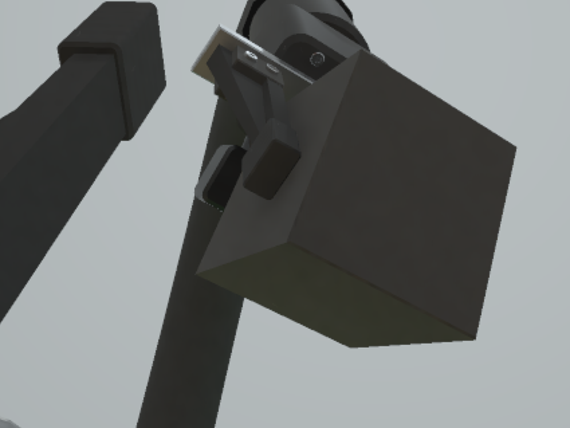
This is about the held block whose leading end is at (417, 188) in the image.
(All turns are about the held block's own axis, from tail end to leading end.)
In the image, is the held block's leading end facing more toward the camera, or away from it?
toward

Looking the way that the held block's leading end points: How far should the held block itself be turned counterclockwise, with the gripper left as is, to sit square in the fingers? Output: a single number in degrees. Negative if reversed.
0

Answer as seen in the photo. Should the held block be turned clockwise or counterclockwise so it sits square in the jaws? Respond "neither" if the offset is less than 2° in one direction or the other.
neither
